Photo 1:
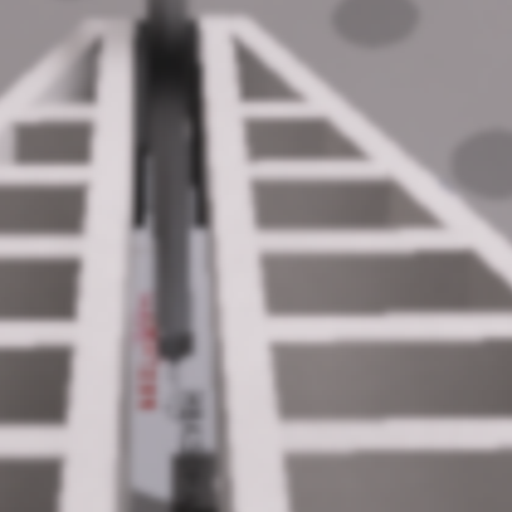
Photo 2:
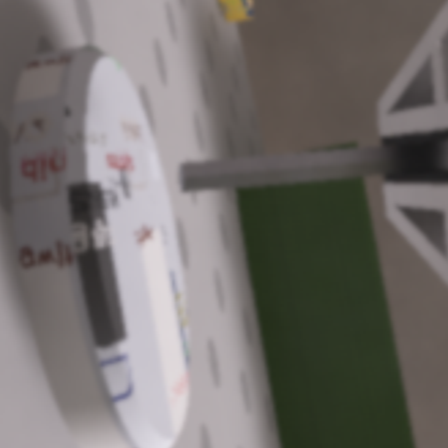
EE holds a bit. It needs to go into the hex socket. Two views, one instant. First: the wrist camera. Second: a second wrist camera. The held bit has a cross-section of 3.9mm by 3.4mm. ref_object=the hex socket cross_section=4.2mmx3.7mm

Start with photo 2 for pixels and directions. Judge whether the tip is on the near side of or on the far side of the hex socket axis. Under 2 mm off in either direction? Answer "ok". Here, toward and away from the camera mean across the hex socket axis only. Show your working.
Photo 2: tip at [179, 177], hex socket at [125, 181]
Photo 1: tip at [173, 324], hex socket at [172, 345]
Let g be the gap along the axis, d the offset away from photo 2's camera, and s the offset downward in photo 2
s ≈ 0.8 mm
In photo 2 it looks 6.1 mm out along the axis: 0.98 g + 0.21 d = 6.1
In photo 1 it looks 1.8 mm out along the axis: 0.62 g + 0.78 d - 0.1 s = 1.8
Solving: g = 6.9 mm, d = -3.1 mm
Final answer: near side
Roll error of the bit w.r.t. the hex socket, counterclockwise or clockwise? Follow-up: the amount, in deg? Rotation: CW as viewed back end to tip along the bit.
Hard to tell from this view: probably between 5 deg clockwise and 30 deg counterclockwise. A closer look or another angle would help.
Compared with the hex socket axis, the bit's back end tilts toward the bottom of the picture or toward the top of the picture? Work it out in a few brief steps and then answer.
Tip at [179, 177]
30 mm back along its center line: [433, 155]
If it were straight, that would be at [439, 129]
The difference has a component of 25.9 px toward the bottom of the picture
At about 8.64 px/mm, that's 25.9 / 8.64 = 3.0 mm
Its back end leans asin(3.0 / 30) = 6° that way, so its tip points toward the top of the picture
Final answer: down
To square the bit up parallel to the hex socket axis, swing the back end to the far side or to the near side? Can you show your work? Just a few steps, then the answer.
If it were straight, the bit would be seen about 81° from end-on
It's seen about 93° from end-on
Its back end leans 93 - 81 = 12° to the far side, so its tip points to the near side
Final answer: near side
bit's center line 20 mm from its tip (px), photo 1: [169, 145]
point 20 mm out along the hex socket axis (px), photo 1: [146, 207]
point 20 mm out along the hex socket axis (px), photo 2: [293, 149]
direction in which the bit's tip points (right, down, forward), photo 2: [-0.98, 0.08, -0.16]
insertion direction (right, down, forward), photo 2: [-0.98, 0.19, 0.05]
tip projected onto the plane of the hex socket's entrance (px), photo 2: [121, 188]
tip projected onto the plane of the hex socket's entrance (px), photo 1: [181, 369]
